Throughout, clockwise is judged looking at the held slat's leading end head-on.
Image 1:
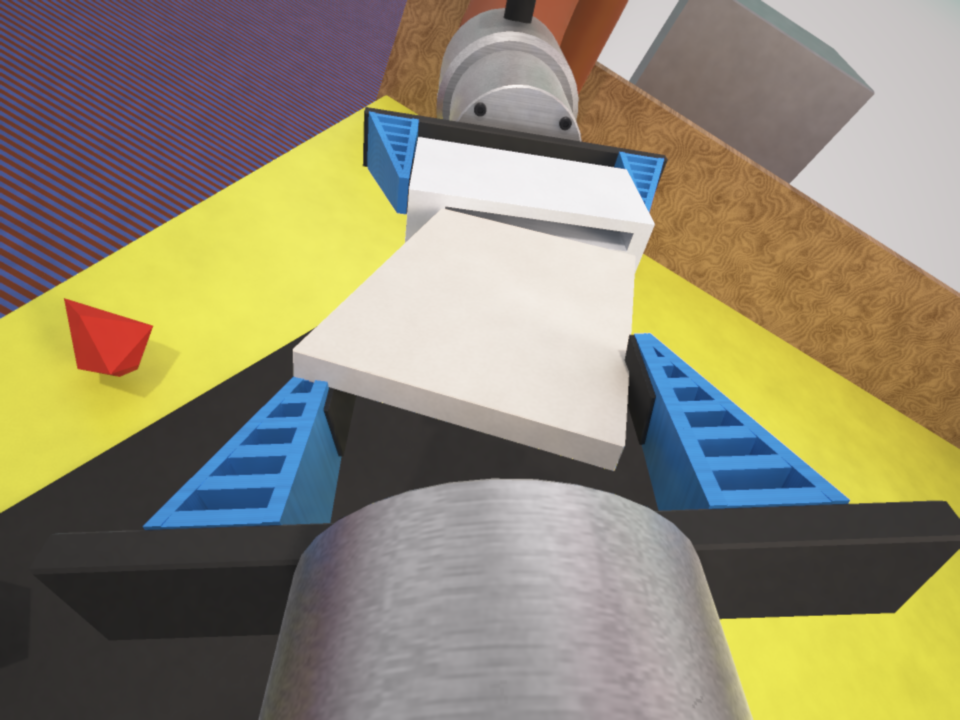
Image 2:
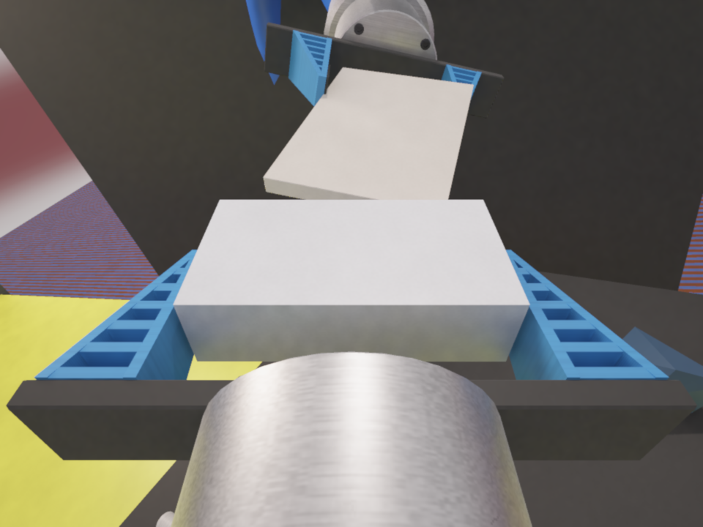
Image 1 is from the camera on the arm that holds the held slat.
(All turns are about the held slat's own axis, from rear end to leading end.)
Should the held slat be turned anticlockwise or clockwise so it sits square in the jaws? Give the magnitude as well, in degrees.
clockwise, 12 deg

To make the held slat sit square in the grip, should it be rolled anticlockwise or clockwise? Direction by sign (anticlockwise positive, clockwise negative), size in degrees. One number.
-12
